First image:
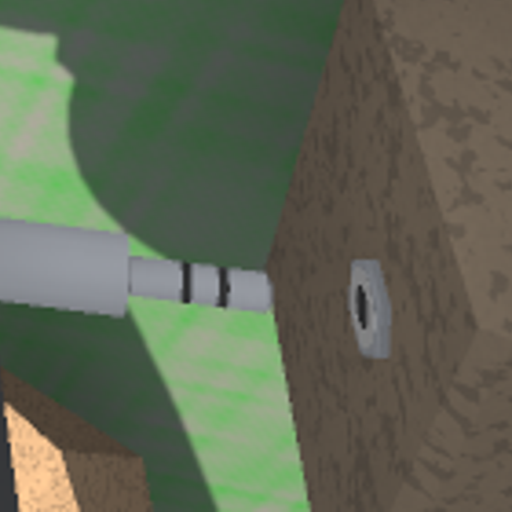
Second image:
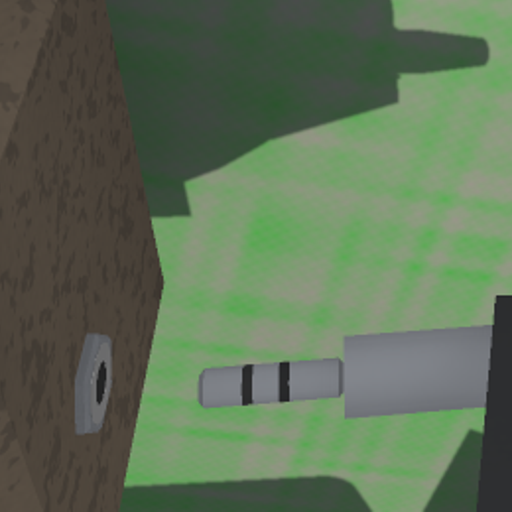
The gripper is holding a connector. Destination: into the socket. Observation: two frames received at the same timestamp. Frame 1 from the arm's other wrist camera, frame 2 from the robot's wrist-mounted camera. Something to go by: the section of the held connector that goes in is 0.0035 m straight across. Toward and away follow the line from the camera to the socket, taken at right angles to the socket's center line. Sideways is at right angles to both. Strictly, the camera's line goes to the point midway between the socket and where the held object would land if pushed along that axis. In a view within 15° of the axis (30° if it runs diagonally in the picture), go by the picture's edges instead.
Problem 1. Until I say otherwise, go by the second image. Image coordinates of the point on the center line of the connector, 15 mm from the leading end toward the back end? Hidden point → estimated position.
[354, 376]

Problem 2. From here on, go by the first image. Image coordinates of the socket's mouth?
[362, 307]

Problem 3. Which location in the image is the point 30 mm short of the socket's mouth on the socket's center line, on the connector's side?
[53, 289]

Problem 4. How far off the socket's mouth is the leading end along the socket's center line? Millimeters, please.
9 mm

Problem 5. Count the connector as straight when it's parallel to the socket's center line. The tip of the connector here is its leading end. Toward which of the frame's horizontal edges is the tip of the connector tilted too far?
Toward the bottom edge

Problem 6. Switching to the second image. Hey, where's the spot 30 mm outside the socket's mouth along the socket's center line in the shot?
[413, 371]

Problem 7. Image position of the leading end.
[199, 388]

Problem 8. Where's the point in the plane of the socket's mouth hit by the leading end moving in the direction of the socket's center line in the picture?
[103, 392]

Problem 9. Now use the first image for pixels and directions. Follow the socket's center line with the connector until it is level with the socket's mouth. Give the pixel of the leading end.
[365, 299]

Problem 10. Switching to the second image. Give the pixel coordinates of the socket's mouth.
[100, 382]

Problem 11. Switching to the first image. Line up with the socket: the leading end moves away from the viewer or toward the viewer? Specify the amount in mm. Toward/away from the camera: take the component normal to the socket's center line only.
1 mm away

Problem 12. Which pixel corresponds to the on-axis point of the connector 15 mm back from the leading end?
[114, 273]

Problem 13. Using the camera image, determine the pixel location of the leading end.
[269, 293]

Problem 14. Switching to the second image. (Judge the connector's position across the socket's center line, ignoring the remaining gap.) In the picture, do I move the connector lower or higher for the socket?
Move it higher in the picture.

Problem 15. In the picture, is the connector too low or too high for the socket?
It's too low in the picture.

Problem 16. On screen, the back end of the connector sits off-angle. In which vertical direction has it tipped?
Up

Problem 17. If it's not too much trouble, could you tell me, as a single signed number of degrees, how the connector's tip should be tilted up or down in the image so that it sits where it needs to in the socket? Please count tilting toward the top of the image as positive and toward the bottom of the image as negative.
+2°
